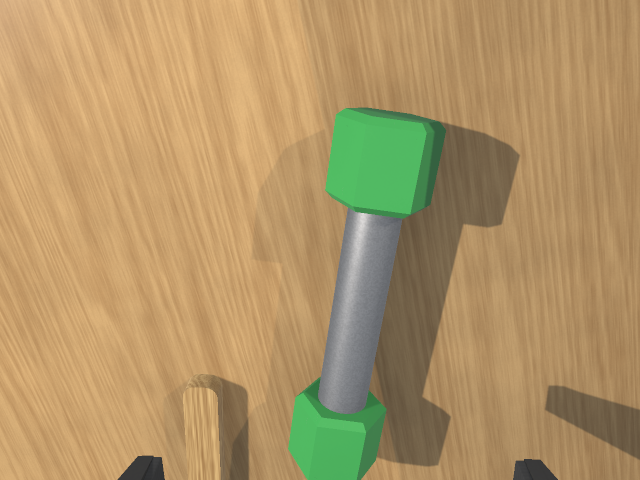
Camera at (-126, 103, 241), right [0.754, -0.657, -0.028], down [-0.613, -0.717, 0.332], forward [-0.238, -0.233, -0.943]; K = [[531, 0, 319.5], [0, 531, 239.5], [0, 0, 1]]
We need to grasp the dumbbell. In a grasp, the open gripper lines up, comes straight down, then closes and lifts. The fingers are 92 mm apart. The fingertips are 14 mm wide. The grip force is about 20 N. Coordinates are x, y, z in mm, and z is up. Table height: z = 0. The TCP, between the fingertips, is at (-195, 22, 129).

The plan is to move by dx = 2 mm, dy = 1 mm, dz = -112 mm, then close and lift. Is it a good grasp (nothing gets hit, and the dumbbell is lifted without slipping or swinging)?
Yes
